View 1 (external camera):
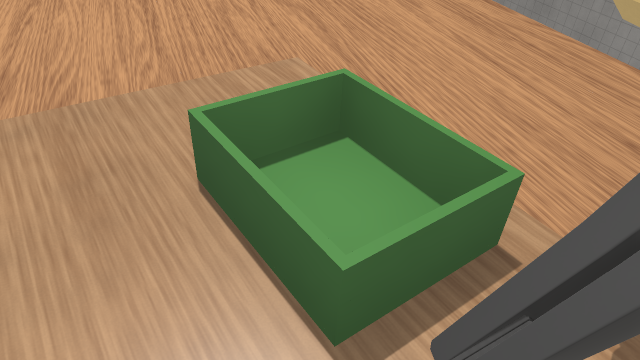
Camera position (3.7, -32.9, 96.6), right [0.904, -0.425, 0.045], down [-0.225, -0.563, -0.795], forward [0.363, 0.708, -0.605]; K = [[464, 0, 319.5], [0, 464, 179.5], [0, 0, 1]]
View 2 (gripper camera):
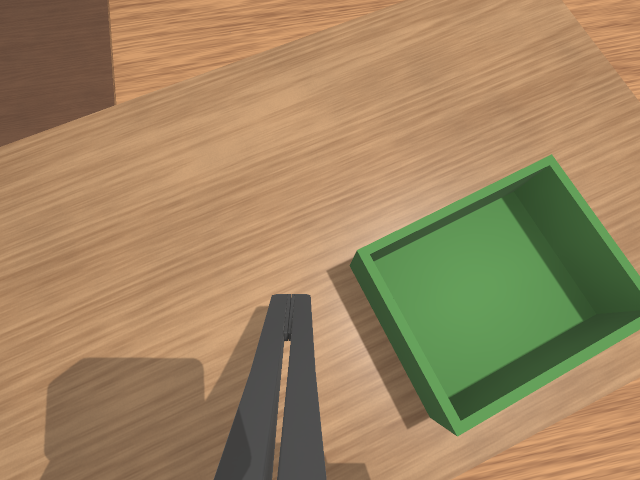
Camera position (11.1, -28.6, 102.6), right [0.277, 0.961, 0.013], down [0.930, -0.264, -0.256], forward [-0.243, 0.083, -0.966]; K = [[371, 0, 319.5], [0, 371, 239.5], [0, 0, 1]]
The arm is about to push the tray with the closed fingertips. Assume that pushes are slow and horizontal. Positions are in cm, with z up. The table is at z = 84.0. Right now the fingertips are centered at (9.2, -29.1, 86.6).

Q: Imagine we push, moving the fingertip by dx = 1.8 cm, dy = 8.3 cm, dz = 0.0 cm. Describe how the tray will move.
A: It slides along with almost no turn.

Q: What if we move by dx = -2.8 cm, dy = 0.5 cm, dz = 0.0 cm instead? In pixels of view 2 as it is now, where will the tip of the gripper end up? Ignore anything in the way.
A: (287, 234)

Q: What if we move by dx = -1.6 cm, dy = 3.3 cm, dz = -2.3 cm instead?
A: (349, 254)
